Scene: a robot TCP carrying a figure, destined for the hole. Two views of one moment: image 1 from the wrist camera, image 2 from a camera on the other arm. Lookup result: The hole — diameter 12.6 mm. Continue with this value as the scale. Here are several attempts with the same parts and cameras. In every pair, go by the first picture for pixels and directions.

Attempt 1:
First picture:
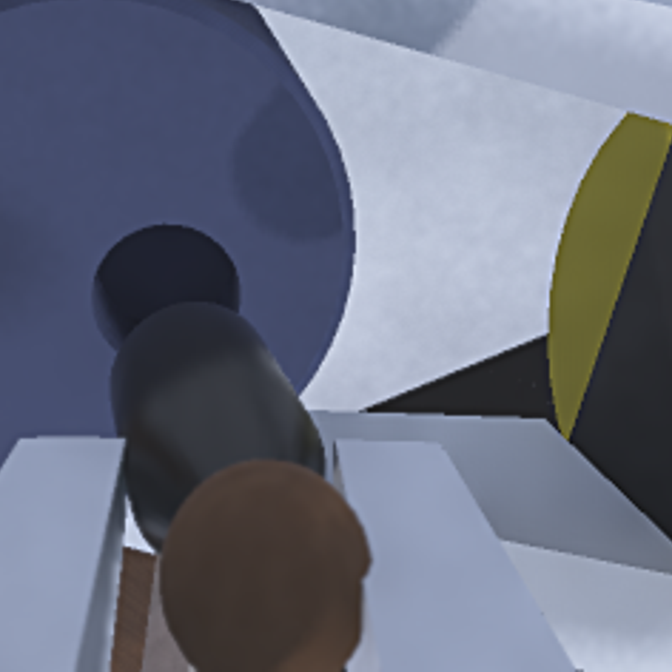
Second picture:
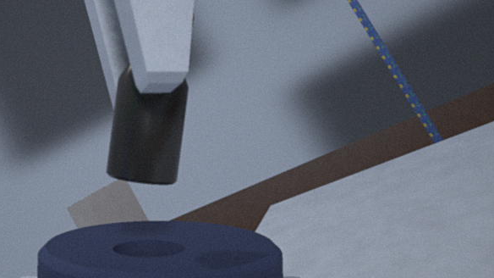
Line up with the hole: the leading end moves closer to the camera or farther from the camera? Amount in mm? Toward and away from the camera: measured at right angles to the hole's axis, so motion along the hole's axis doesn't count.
Closer, 1.9 mm
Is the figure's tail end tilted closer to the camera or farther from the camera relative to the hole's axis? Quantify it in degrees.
Closer, 5.6 deg

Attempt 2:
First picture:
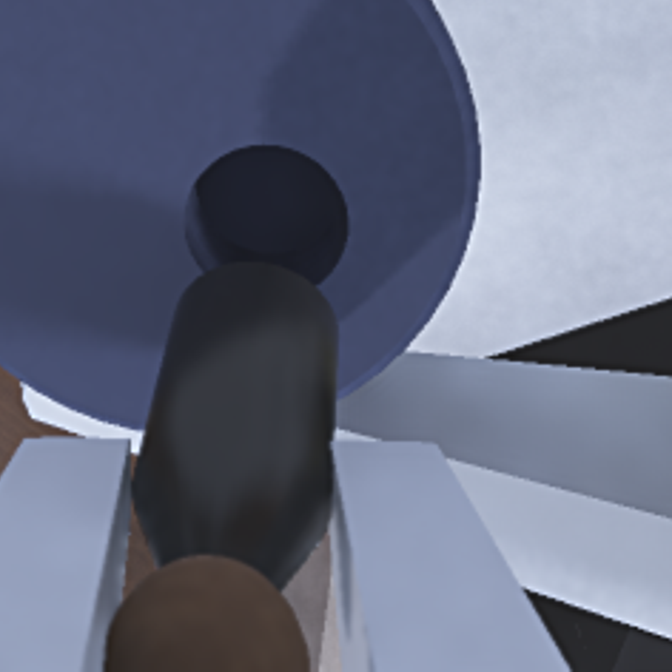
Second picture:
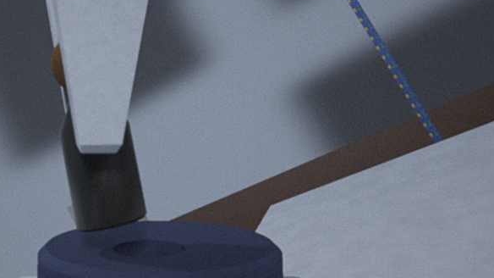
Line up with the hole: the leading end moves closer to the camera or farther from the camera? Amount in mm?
Closer, 6.3 mm
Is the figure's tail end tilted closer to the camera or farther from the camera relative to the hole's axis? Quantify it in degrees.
Farther, 11.1 deg

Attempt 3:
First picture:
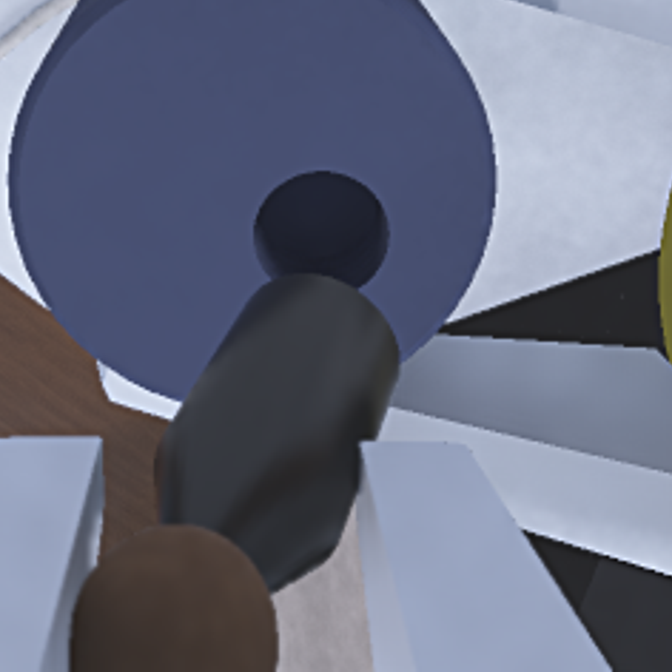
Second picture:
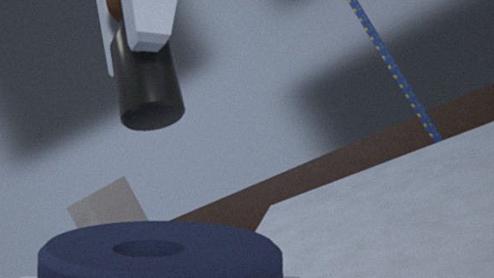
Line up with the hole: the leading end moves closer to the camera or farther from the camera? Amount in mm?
Farther, 1.6 mm
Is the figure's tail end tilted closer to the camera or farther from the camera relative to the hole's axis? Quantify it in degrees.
Farther, 1.7 deg

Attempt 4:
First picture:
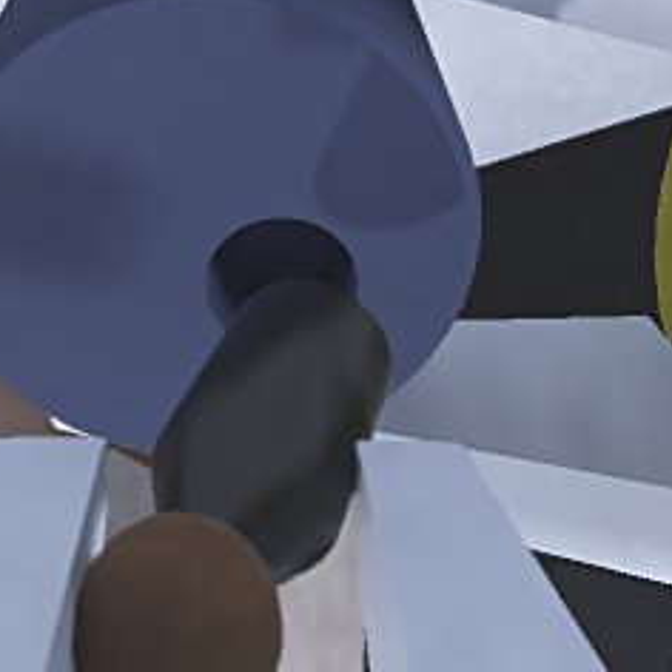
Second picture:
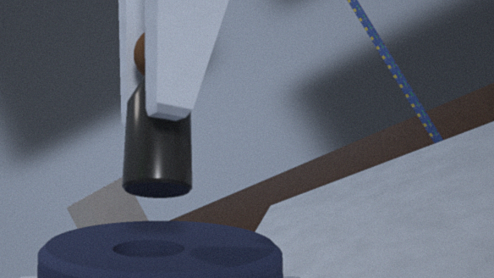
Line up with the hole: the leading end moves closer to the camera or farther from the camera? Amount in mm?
Farther, 0.8 mm
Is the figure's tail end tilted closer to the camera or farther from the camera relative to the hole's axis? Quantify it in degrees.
Closer, 8.4 deg
